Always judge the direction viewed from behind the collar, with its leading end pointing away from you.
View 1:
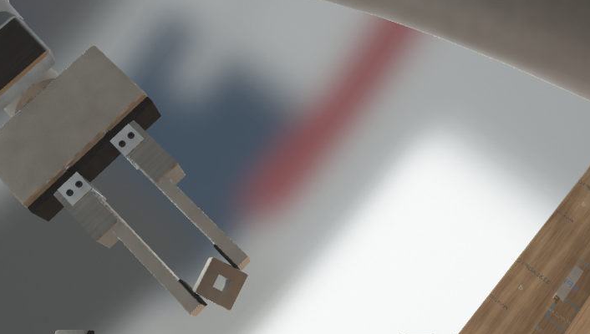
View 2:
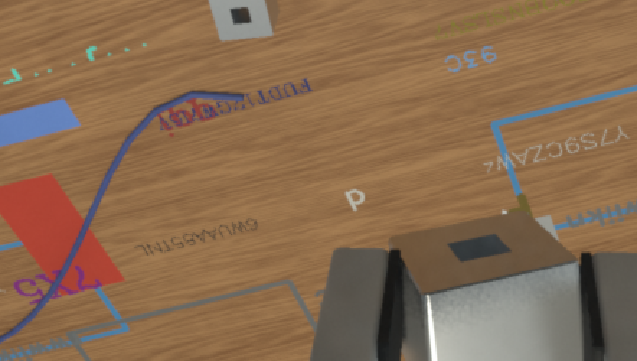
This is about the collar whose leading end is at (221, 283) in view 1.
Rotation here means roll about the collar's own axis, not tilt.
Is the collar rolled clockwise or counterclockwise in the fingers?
clockwise
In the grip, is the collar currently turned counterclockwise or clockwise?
clockwise
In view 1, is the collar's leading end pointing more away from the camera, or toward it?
toward
